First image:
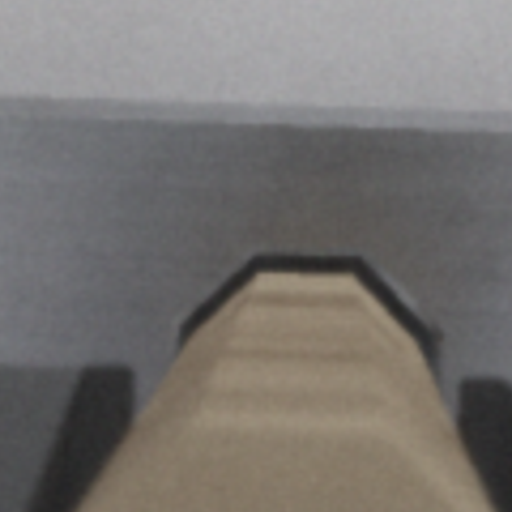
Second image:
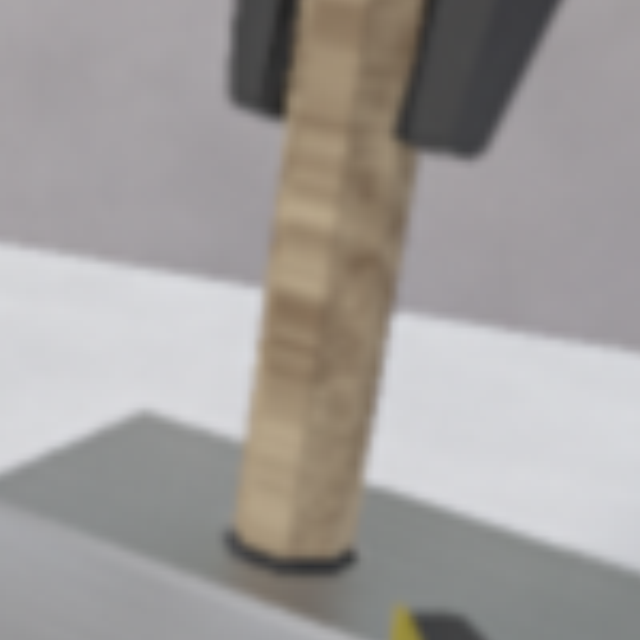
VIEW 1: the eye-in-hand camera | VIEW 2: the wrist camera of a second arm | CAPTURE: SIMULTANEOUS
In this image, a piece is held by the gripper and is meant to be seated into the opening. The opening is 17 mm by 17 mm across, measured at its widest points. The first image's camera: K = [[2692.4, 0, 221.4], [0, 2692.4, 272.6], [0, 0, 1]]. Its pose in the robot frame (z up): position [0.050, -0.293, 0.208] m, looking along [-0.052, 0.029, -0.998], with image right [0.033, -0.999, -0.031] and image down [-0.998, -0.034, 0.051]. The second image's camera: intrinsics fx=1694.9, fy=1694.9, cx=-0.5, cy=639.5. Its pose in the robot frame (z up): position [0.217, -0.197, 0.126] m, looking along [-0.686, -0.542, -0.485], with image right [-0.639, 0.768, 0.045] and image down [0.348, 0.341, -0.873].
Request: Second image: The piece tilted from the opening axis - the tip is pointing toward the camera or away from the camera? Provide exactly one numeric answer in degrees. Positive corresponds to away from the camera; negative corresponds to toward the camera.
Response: 0

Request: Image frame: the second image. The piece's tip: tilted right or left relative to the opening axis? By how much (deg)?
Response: 0°

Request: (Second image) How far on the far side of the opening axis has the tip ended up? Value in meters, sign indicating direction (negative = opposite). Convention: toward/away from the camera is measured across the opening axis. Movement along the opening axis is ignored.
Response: 0.000
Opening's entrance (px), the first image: (304, 383)
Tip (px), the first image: (302, 386)
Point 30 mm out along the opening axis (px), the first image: (304, 433)
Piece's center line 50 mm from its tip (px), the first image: (294, 485)
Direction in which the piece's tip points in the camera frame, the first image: [0.04, -0.05, 1.00]
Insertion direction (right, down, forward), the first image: [0.03, -0.05, 1.00]
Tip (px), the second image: (293, 532)
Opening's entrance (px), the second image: (290, 544)
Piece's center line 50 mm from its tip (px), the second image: (350, 150)
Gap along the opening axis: 0.002 m
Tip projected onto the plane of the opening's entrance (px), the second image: (291, 544)
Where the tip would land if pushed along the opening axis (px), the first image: (302, 384)

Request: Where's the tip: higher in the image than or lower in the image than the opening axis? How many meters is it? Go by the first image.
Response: 0.000 m
